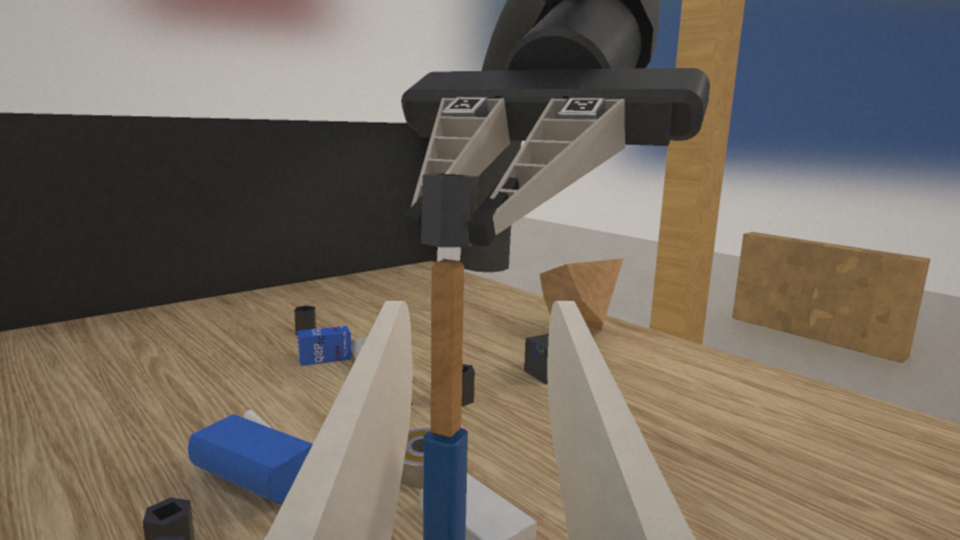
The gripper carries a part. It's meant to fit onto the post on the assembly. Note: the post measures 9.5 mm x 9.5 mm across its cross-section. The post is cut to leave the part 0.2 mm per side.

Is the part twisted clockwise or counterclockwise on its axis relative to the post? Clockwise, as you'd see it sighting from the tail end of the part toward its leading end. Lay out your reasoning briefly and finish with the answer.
Across its leading end, its midline runs from x=425, y=241 to x=472, y=245
Matched to the post, that would run from x=427, y=240 to x=470, y=246
So it's rolled about 11° counterclockwise
Answer: counterclockwise
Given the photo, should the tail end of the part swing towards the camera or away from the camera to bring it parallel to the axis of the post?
towards
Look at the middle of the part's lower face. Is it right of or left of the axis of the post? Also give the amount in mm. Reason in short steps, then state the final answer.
Leading end at x=448, y=243, post at x=448, y=261
Gap along the axis ≈ 6.3 mm
Pushed straight on, it lands at x=448, y=259
Its miss has a component of 0.5 px right
Scale that way ≈ 2.66 px/mm
Offset = 0.5 / 2.66 = 0.2 mm
Answer: 0.2 mm right
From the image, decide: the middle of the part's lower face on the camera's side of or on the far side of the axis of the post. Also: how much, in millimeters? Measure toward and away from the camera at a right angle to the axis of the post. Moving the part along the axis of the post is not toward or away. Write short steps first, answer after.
Leading end at x=448, y=243, post at x=448, y=261
Gap along the axis ≈ 6.3 mm
Pushed straight on, it lands at x=448, y=259
Its miss has a component of 1.3 px away from the camera
Scale that way ≈ 0.6 px/mm
Offset = 1.3 / 0.6 = 2.2 mm
Answer: 2.2 mm to the far side
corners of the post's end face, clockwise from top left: x=433, y=261, x=443, y=257, x=461, y=260, x=452, y=264
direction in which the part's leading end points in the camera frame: [-0.05, 0.98, 0.21]
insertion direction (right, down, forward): [-0.03, 0.97, 0.24]
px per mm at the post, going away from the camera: 0.6
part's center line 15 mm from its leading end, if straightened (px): x=449, y=203
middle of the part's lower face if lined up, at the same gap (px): x=448, y=244
